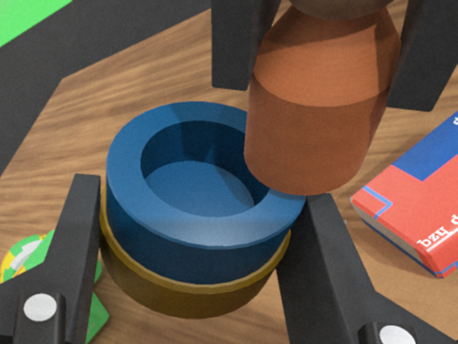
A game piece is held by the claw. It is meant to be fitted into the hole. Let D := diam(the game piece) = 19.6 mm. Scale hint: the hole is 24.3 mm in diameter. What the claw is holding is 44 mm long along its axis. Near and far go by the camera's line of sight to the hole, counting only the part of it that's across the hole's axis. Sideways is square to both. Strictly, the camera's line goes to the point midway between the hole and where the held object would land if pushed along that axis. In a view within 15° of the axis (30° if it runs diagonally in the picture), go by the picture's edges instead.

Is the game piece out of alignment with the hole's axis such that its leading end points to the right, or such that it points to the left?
Right
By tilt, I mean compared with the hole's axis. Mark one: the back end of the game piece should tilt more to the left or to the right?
right
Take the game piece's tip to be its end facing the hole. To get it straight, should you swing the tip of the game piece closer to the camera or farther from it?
closer
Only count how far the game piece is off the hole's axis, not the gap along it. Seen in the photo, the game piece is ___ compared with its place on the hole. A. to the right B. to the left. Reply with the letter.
A
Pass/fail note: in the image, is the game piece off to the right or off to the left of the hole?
Off to the right
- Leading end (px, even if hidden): (301, 152)
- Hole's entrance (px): (206, 165)
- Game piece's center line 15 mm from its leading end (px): (318, 82)
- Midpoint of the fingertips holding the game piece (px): (328, 32)
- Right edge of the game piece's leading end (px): (358, 162)
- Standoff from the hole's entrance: 3 mm
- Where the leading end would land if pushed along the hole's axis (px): (294, 166)
